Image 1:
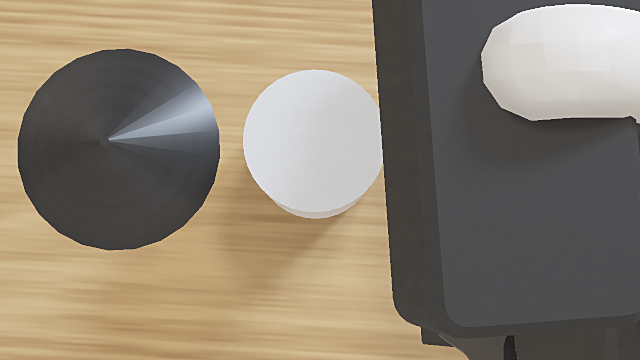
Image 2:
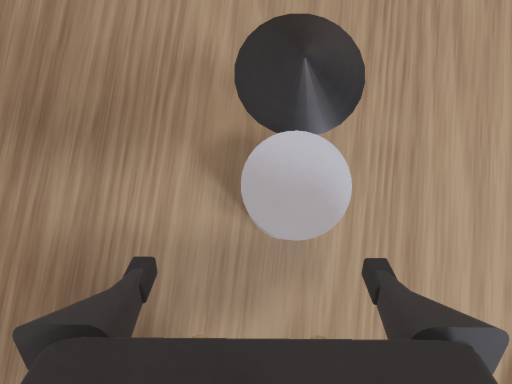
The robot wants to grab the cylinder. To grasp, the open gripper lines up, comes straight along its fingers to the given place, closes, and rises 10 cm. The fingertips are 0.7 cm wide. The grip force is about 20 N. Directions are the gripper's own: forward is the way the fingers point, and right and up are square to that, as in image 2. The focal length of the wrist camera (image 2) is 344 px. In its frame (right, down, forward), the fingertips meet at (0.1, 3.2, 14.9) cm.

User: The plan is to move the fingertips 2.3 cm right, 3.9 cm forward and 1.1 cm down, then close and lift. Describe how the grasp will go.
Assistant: It slips out as the fingers close.
